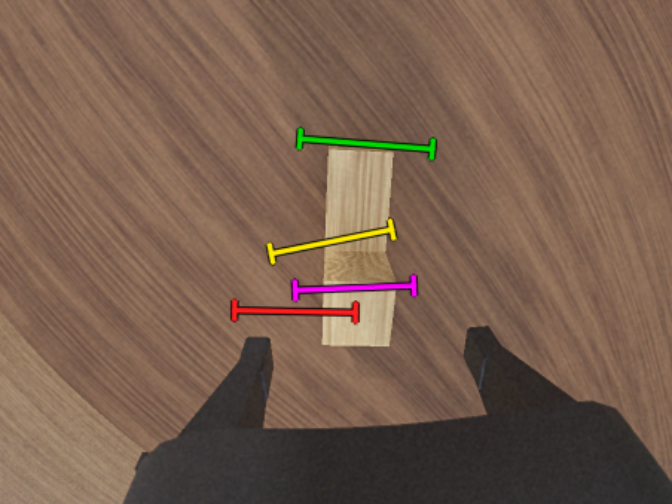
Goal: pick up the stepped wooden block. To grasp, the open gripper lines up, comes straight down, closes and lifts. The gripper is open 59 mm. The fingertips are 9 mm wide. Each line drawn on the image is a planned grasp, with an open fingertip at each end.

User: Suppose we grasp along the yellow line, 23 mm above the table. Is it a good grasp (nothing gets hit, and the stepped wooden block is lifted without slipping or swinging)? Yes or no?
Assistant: No
